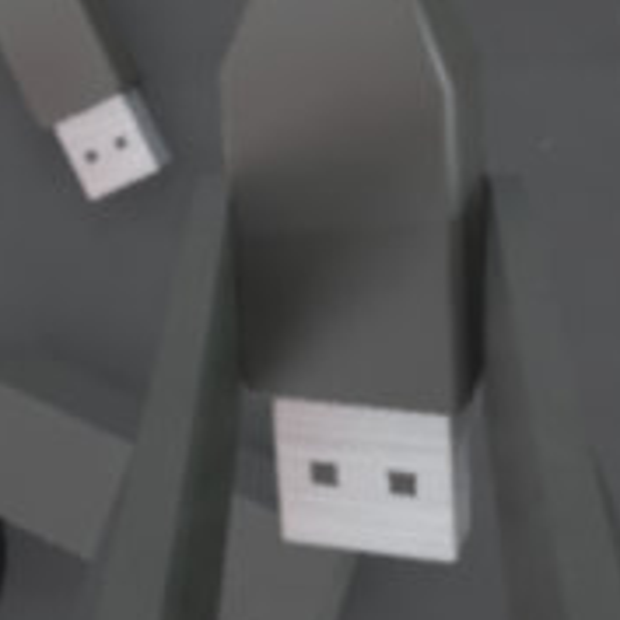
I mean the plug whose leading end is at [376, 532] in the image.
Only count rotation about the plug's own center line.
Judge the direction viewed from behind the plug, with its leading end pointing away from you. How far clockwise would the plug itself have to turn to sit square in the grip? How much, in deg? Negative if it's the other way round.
-17
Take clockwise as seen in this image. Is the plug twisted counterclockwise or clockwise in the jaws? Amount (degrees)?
clockwise, 17°
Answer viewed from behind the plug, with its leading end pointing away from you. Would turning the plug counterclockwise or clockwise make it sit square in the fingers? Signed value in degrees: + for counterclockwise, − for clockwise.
+17
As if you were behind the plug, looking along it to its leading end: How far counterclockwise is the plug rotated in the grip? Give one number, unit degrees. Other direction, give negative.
-17
